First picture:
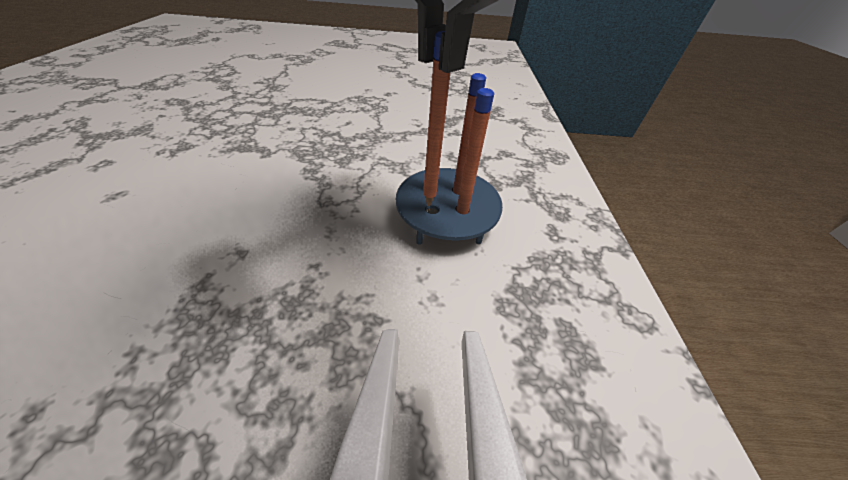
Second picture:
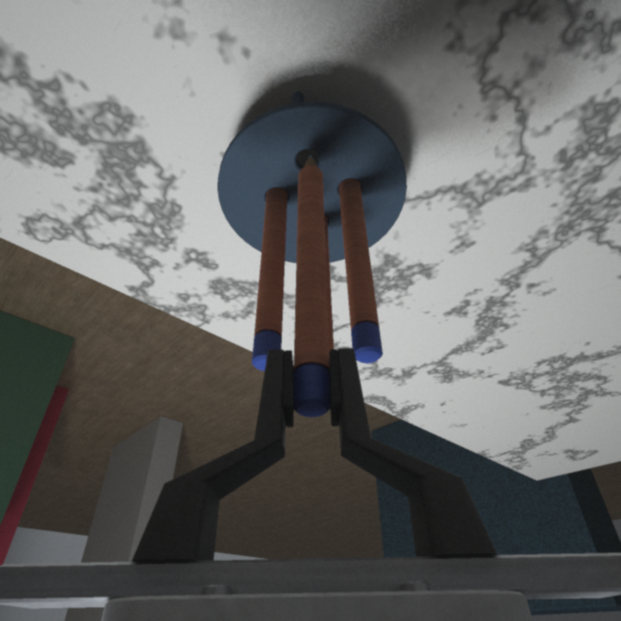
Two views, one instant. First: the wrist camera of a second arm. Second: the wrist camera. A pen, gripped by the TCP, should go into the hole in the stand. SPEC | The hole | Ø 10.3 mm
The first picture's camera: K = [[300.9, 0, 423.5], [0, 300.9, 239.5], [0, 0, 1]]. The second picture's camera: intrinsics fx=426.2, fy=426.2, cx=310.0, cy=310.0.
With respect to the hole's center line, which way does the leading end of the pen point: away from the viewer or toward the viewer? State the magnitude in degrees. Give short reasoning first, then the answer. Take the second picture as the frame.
If it were straight, the pen would be seen about 32° from end-on
It's seen about 32° from end-on
Its back end leans 32 - 32 = 0°
Answer: 0°
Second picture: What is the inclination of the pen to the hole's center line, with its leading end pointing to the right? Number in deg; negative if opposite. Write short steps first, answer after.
Leading end at [310, 156]
50 mm back along its center line: [311, 238]
If it were straight, that would be at [312, 238]
The difference has a component of 1.0 px to the left
At about 2.93 px/mm, that's 1.0 / 2.93 = 0.3 mm
Its back end leans asin(0.3 / 50) = 0° that way
Answer: 0
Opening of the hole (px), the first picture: [432, 209]
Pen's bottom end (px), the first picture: [428, 208]
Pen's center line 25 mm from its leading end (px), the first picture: [431, 181]
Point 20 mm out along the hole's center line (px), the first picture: [434, 188]
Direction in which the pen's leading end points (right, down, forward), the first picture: [-0.06, 0.68, 0.73]
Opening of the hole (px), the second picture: [307, 160]
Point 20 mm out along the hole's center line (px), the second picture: [308, 189]
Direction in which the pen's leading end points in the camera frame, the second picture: [0.00, -0.79, 0.62]
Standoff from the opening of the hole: 1.8 mm
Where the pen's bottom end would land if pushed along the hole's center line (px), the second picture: [310, 153]
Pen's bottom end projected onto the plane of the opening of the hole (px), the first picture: [428, 209]
